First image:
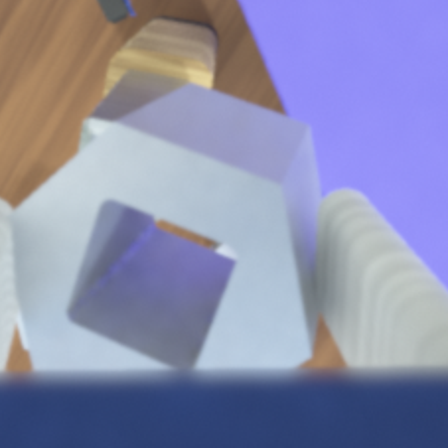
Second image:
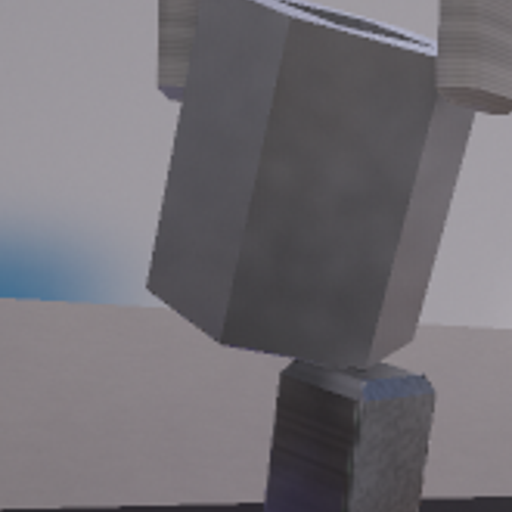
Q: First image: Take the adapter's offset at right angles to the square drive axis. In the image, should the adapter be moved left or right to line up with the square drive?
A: Left
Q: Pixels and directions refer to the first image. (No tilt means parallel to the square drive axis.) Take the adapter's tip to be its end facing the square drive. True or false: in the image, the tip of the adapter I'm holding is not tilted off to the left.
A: True
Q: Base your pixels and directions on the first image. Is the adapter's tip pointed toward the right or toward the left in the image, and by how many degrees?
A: Toward the right, 9.7°
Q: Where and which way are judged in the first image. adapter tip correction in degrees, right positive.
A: -9.7
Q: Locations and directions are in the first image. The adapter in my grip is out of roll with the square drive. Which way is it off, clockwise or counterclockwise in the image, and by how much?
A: Clockwise, by 7.5°.
